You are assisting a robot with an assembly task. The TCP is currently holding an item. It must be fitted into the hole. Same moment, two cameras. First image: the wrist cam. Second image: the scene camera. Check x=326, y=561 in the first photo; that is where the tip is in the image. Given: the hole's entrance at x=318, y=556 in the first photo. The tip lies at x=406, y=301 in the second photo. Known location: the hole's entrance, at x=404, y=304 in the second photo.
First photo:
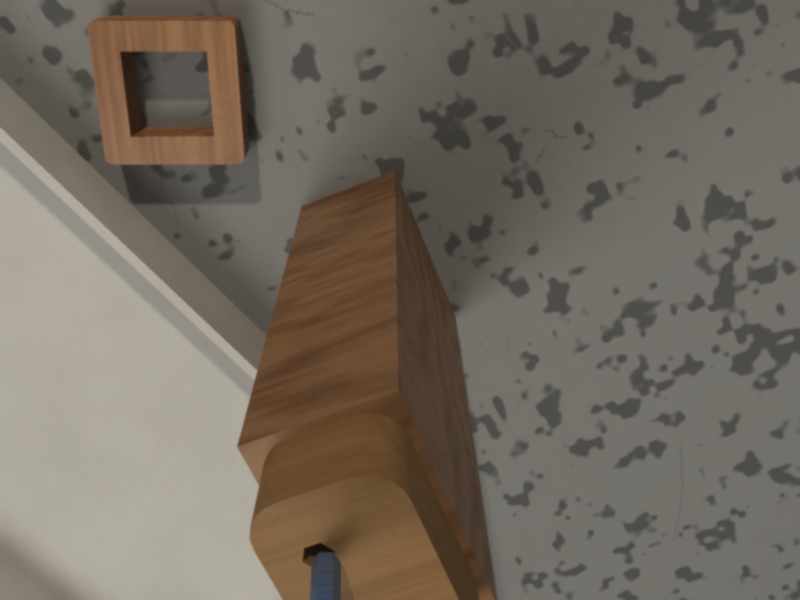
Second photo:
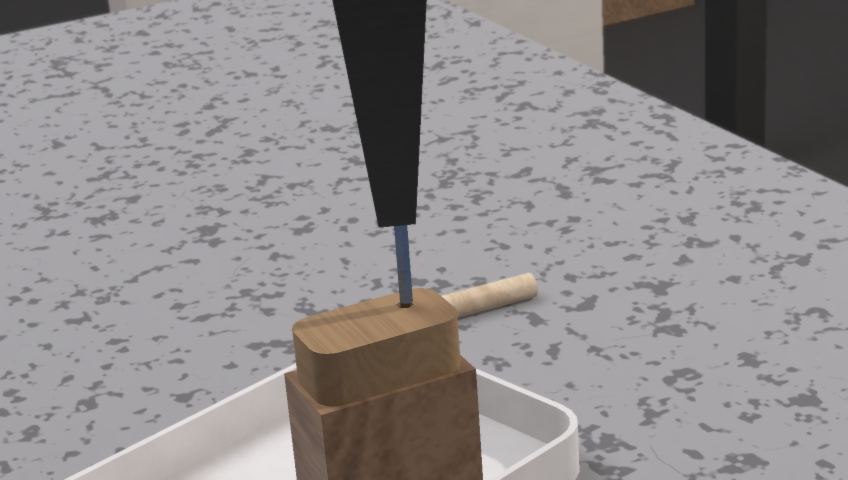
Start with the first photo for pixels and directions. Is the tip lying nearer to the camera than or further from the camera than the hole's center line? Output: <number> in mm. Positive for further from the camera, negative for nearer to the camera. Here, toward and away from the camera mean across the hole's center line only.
-0.6

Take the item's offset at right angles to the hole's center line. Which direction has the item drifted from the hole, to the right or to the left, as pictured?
It has drifted to the right.

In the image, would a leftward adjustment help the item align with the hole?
Yes

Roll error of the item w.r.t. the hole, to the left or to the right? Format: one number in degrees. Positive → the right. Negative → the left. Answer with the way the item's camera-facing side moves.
+21.6

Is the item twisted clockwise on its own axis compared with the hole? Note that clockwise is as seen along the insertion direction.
Yes
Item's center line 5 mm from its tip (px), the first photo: x=325, y=588
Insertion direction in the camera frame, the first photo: [-0.01, -0.42, 0.91]
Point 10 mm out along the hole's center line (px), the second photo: x=401, y=269
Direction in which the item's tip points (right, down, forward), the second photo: [0.06, 0.89, 0.46]
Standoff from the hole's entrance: 1.5 mm
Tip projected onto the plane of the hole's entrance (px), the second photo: x=406, y=306
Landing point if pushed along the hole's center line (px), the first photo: x=327, y=553

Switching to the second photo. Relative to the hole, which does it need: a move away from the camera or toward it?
away

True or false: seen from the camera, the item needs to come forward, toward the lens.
False
